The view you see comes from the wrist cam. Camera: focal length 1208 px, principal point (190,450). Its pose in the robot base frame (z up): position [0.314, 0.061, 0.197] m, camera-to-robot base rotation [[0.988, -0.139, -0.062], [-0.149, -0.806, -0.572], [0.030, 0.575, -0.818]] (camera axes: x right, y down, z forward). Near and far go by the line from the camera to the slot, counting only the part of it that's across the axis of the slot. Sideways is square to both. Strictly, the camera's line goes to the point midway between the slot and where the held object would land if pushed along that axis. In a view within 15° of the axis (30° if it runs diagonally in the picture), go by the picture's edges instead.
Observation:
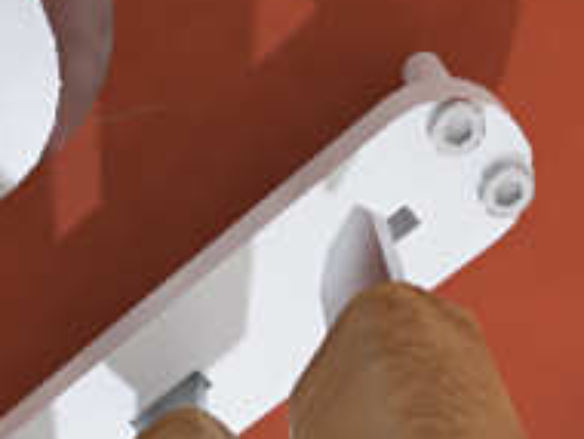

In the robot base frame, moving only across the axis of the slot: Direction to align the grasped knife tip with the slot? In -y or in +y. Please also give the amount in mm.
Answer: -y, 6 mm
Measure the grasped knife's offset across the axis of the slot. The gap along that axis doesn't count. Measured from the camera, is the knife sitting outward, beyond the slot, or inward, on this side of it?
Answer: Inward
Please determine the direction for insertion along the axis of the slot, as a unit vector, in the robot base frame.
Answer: [0.00, 0.00, -1.00]
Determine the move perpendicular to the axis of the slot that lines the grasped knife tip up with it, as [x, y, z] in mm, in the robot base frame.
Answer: [3.9, -6.0, 0.0]
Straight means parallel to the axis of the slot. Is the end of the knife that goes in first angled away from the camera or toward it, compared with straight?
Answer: away
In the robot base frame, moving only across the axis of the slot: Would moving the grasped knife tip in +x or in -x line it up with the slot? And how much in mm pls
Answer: +x, 4 mm
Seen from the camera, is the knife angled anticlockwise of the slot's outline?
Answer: Yes
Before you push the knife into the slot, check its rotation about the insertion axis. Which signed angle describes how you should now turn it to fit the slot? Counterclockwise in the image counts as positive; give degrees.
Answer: -21°
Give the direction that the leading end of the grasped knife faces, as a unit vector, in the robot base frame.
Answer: [0.03, -0.04, -1.00]
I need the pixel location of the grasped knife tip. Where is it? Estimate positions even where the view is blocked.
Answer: (344,227)
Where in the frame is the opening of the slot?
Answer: (373,245)
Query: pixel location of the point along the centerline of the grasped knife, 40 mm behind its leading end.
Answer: (388,399)
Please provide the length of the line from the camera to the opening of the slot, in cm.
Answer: 15.6 cm
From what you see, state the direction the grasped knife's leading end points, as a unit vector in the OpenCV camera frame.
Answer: [0.01, -0.55, 0.84]
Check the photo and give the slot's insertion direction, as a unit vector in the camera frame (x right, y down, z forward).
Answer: [-0.03, -0.57, 0.82]
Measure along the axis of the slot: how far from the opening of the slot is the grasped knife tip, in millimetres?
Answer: 6 mm
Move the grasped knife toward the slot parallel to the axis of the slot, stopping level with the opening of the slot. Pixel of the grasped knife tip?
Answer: (338,206)
